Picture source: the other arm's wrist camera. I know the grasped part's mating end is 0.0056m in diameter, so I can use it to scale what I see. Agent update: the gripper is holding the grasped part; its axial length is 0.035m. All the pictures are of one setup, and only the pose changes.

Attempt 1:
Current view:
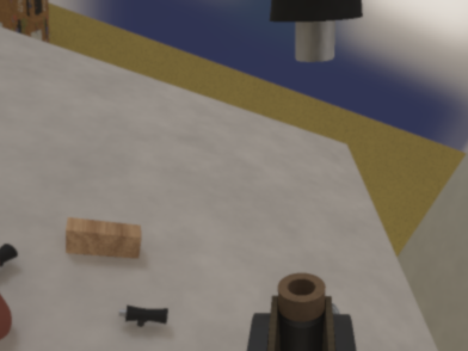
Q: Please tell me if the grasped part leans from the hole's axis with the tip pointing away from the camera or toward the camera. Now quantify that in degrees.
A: 0°

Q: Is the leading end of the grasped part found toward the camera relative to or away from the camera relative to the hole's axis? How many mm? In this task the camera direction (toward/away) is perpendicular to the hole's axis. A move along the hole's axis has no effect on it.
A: Toward, 6.2 mm

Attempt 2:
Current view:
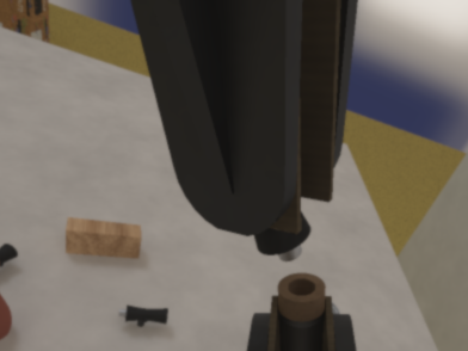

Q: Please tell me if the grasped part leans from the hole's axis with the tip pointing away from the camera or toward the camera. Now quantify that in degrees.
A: Away, 2°

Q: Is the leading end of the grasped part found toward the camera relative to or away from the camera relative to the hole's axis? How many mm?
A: Away, 3.9 mm

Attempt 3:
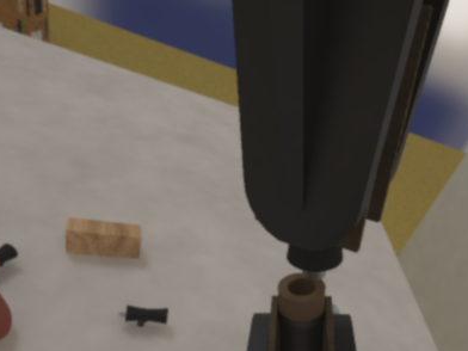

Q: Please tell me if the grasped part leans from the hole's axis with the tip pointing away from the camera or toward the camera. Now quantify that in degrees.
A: Toward, 1°

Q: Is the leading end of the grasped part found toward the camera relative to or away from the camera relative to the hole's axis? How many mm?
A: Away, 2.9 mm

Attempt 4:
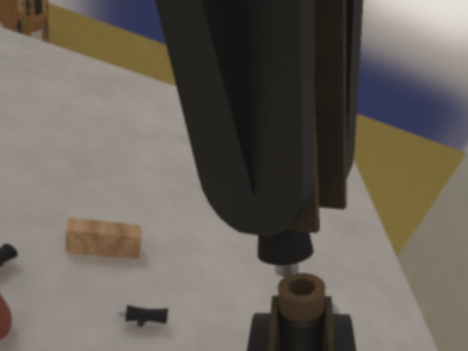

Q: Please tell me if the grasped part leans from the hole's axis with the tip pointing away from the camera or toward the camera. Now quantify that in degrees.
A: Toward, 7°

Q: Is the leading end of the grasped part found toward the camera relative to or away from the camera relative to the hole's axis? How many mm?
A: Away, 2.0 mm

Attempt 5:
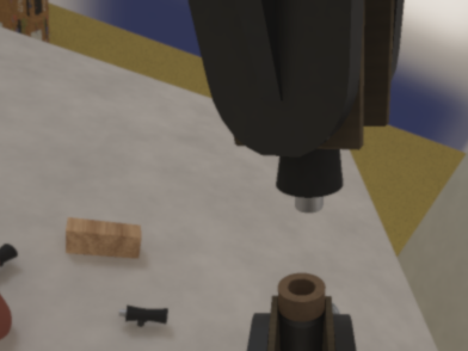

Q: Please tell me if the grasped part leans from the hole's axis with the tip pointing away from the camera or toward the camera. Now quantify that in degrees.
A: 0°

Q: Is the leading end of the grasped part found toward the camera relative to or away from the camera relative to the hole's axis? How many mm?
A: Toward, 0.8 mm

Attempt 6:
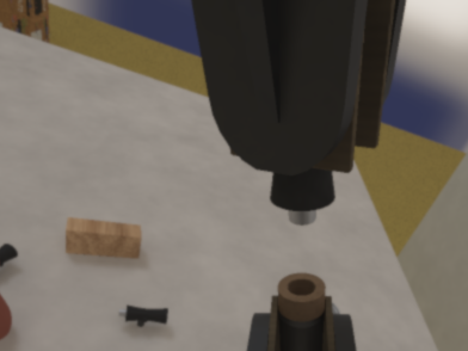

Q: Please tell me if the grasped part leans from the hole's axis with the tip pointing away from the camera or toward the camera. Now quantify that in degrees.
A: 0°

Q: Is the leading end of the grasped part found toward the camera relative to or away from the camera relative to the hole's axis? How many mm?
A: 0.0 mm

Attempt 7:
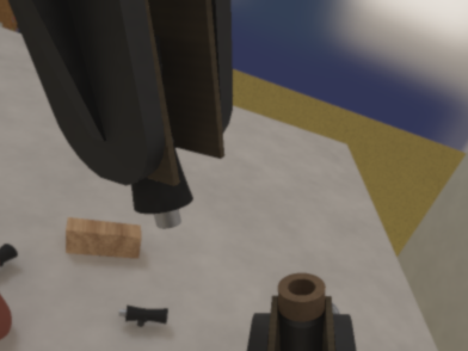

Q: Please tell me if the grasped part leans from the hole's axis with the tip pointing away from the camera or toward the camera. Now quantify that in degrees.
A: Toward, 6°

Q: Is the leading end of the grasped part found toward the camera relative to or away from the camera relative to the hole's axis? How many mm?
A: Away, 9.7 mm

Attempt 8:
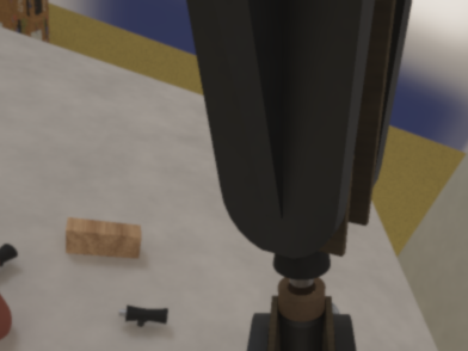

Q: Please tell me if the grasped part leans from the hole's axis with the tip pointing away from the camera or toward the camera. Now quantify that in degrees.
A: 0°

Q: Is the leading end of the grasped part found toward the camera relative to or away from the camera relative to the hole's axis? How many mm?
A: 0.0 mm
